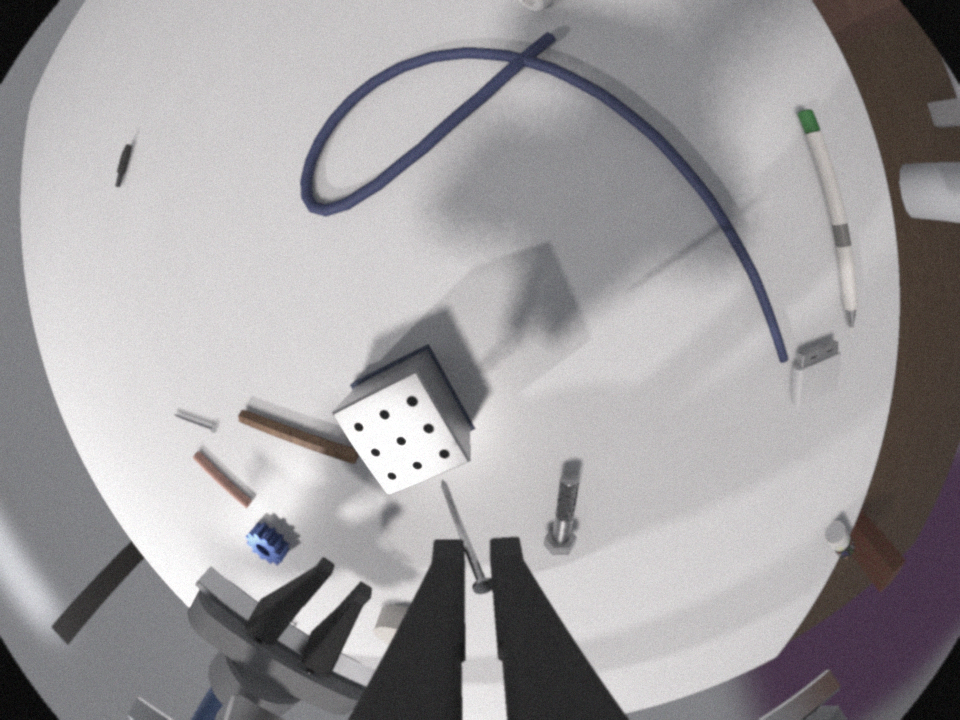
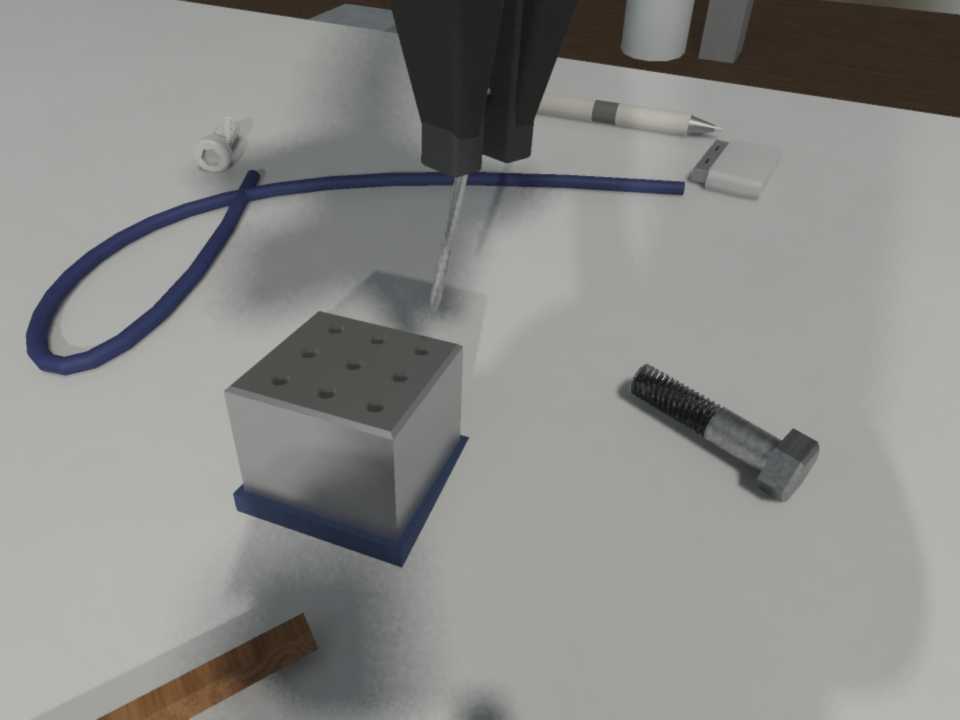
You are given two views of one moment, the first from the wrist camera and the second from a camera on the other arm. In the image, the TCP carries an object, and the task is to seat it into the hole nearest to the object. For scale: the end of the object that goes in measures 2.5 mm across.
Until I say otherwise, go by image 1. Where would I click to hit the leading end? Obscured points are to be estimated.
[442, 479]
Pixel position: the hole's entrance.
[444, 454]
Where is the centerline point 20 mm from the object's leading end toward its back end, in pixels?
[455, 514]
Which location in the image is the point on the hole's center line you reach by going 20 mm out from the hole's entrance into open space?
[440, 484]
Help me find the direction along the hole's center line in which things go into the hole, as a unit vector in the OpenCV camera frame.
[-0.03, -0.25, 0.97]
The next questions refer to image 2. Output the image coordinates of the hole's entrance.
[421, 350]
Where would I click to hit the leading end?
[431, 316]
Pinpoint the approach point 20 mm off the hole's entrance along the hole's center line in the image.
[421, 275]
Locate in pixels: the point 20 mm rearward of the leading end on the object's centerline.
[449, 231]
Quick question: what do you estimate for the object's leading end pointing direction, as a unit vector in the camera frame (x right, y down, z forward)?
[-0.22, 0.89, 0.39]
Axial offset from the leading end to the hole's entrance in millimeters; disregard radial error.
11.4 mm
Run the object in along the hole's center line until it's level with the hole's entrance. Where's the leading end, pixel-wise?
[431, 357]
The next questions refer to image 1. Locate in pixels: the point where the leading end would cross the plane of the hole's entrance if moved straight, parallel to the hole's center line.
[444, 463]
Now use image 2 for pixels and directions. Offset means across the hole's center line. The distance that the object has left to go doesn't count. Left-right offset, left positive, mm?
-2.4 mm
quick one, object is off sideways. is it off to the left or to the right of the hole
to the right
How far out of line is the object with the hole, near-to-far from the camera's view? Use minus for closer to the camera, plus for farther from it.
-3.3 mm
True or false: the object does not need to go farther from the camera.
False
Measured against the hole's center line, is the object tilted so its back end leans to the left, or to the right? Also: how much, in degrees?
11.2° right
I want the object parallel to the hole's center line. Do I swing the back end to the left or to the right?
left
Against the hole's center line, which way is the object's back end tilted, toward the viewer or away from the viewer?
away
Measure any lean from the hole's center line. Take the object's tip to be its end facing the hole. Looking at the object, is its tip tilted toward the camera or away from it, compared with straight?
toward
